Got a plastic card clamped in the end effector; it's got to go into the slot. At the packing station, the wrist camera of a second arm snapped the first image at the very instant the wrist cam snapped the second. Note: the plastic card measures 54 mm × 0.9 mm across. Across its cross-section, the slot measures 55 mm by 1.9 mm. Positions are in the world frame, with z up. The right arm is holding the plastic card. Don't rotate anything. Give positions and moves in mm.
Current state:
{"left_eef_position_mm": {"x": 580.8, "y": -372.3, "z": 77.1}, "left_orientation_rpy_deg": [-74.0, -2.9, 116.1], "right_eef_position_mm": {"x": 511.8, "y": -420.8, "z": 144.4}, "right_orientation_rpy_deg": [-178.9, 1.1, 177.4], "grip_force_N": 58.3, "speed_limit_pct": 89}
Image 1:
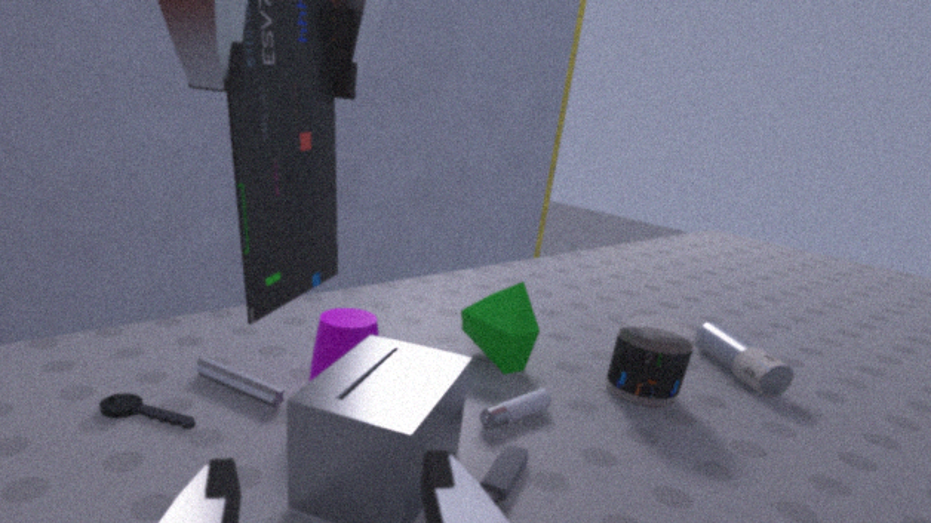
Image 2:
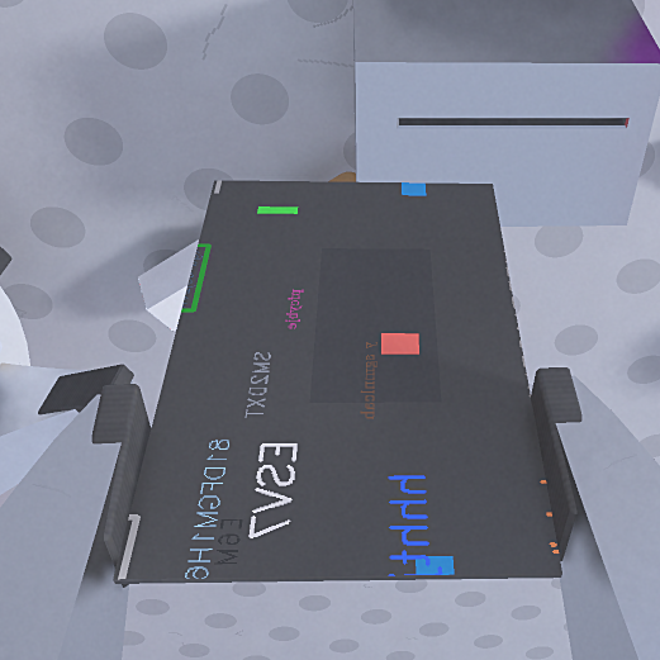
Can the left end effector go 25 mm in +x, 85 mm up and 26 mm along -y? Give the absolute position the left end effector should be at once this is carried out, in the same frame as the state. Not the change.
{"x": 605.8, "y": -398.3, "z": 162.1}
